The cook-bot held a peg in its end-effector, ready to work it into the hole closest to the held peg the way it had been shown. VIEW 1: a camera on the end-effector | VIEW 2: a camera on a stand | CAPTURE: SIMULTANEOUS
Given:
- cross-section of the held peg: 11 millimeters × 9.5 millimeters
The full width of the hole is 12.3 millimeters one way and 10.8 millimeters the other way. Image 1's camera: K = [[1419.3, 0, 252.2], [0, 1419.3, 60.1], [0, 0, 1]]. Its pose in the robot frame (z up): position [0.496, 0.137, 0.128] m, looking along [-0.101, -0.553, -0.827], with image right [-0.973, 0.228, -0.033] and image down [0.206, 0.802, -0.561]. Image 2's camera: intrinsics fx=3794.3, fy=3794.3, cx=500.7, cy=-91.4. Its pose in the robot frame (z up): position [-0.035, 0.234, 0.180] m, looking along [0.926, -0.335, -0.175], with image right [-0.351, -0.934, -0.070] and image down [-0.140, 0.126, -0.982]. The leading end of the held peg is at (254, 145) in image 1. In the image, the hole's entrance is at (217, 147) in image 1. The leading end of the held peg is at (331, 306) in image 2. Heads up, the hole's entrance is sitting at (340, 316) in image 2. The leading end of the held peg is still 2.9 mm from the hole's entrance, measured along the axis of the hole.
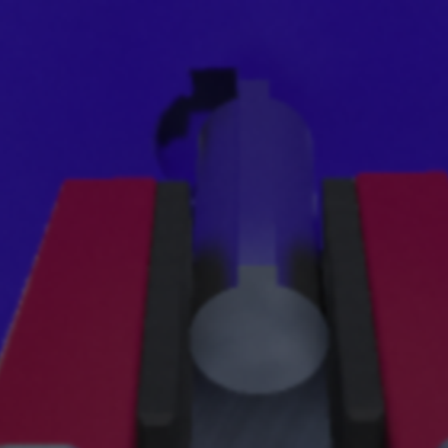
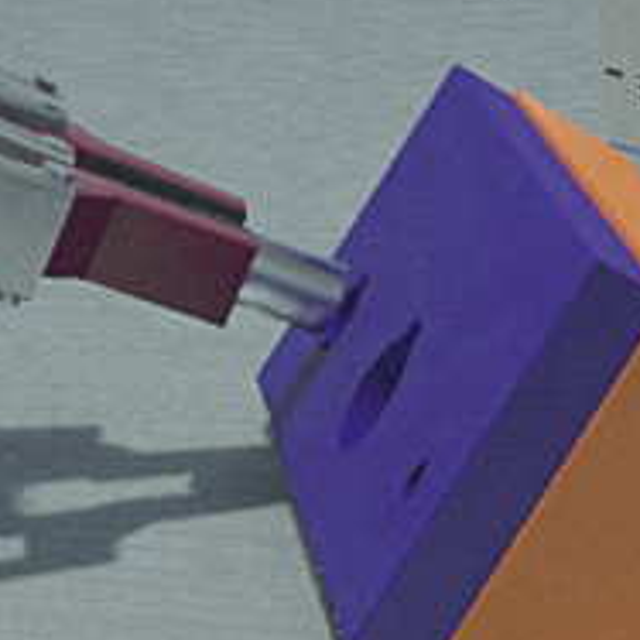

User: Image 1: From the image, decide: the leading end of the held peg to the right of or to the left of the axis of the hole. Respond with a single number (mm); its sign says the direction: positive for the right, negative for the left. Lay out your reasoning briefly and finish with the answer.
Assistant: Leading end at (254, 145), hole at (217, 147)
Gap along the axis ≈ 2.9 mm
Pushed straight in, it lands at (254, 132)
Its miss has a component of 36.8 px to the right
Scale that way ≈ 11.69 px/mm
Offset = 36.8 / 11.69 = 3.1 mm
Final answer: 3.1
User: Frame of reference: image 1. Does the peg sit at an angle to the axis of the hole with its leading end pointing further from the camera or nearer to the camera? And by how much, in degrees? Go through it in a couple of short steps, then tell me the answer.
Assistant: Leading end at (254, 145)
20 mm back along its center line: (257, 294)
If it were straight, that would be at (256, 254)
The difference has a component of 41.1 px further from the camera
At about 12.69 px/mm, that's 41.1 / 12.69 = 3.2 mm
Its rear end leans asin(3.2 / 20) = 9° that way, so its leading end points nearer to the camera
Final answer: nearer, 9°
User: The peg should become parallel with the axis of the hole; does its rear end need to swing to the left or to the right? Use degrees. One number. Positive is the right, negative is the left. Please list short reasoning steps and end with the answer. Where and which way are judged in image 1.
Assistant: Leading end at (254, 145)
20 mm back along its center line: (257, 294)
If it were straight, that would be at (256, 254)
The difference has a component of 2.4 px to the right
At about 14.16 px/mm, that's 2.4 / 14.16 = 0.2 mm
Its rear end leans asin(0.2 / 20) = 1° that way, so its leading end points to the left
Final answer: -1
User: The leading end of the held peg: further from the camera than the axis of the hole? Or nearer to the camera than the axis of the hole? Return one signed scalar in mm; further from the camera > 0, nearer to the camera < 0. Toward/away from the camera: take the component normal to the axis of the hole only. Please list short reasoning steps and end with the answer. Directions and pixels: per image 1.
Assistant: Image 1: leading end at (254, 145), hole at (217, 147)
Image 2: leading end at (331, 306), hole at (340, 316)
Let g be the gap along the axis, d the offset away from image 1's camera, and s the offset to the right in image 1
s ≈ 3.2 mm
In image 1 it looks -0.3 mm out along the axis: 0.38 g + 0.92 d - 0.03 s = -0.3
In image 2 it looks 2.0 mm out along the axis: 0.97 g + 0.06 d - 0.23 s = 2.0
Solving: g = 2.9 mm, d = -1.4 mm
Final answer: -1.4
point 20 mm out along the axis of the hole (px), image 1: (212, 253)
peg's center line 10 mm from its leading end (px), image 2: (269, 282)
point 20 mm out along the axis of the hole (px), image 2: (227, 250)
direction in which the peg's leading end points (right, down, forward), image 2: [0.91, 0.37, 0.21]
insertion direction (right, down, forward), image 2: [0.83, 0.51, 0.22]
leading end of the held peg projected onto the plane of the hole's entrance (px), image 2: (347, 315)
